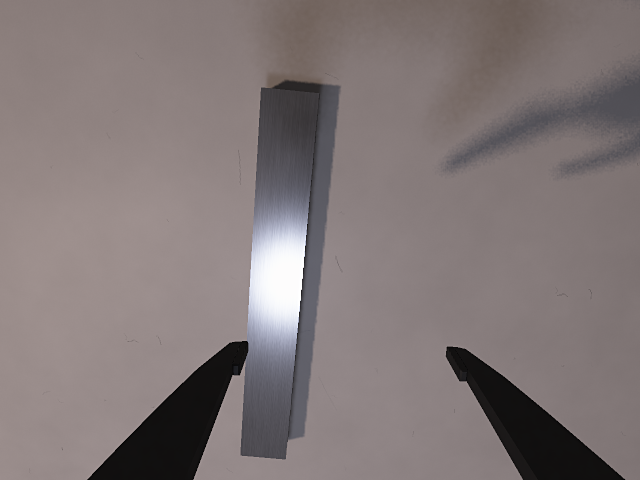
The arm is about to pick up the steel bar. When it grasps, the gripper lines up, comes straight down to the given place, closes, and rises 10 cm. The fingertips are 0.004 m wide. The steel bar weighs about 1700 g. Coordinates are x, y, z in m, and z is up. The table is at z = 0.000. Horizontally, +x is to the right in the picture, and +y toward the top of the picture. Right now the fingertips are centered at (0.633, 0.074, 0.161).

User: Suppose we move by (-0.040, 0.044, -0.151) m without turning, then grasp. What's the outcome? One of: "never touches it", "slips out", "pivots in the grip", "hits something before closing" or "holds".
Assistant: pivots in the grip

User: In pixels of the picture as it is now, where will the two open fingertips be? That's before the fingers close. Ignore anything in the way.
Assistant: (228, 175) and (326, 177)
